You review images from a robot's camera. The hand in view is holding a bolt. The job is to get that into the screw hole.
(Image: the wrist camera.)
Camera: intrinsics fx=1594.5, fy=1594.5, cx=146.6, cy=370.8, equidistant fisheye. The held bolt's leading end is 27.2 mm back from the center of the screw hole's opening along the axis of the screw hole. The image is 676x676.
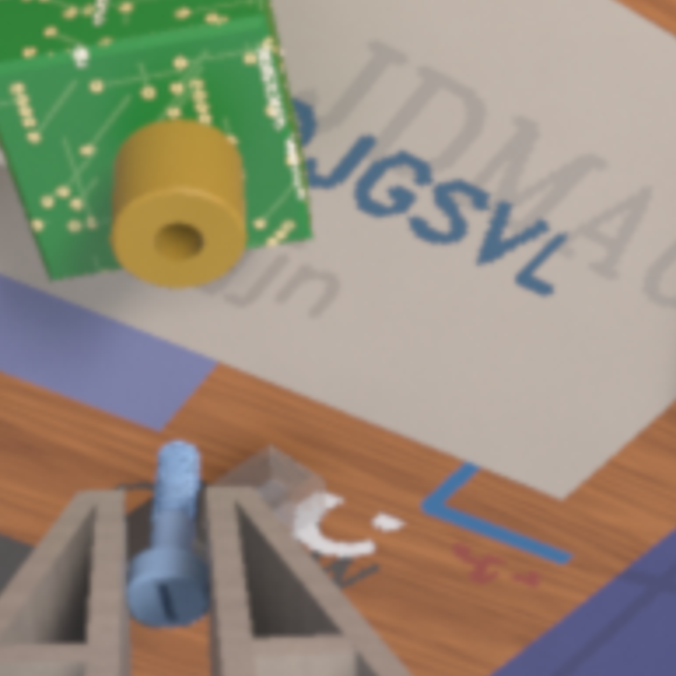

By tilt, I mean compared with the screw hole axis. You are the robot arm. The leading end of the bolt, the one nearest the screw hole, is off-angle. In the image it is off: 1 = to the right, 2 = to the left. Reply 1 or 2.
1

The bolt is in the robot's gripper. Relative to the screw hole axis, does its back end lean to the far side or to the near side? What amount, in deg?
near side, 6 degrees

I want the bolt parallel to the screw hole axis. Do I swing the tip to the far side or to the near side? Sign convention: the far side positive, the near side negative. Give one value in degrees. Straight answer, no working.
-6

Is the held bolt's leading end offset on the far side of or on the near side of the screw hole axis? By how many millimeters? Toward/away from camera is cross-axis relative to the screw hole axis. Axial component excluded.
far side, 3.1 mm

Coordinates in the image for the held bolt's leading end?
[178, 455]

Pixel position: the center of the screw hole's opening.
[178, 242]

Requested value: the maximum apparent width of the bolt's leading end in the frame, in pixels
41 px

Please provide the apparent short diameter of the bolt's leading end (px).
30 px

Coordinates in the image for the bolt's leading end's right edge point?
[199, 456]

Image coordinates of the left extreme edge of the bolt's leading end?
[157, 455]

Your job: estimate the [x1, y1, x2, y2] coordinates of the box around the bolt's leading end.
[158, 440, 199, 470]

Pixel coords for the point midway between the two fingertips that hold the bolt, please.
[167, 572]

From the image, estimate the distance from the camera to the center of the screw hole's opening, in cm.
17.0 cm

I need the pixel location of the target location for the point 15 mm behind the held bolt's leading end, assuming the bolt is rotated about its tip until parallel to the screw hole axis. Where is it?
[179, 582]

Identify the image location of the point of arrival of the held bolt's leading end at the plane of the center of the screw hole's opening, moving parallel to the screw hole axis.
[177, 263]
